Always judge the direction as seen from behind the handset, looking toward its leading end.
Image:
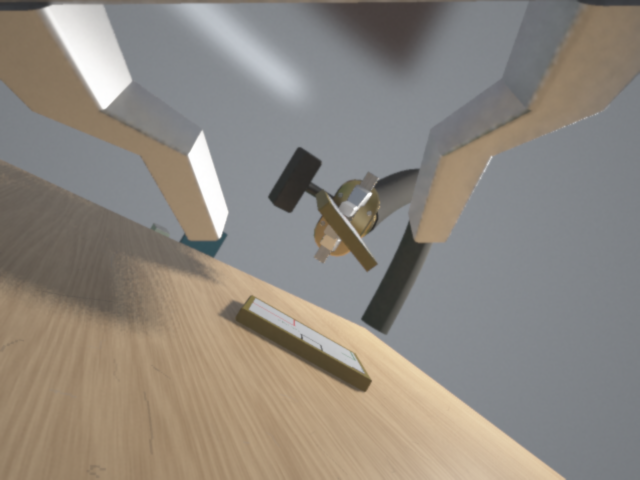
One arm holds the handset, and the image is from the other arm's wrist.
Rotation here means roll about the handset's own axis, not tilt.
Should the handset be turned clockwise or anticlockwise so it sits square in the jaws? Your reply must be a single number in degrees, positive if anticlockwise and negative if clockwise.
-20
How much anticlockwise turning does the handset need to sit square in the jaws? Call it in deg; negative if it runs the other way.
-20
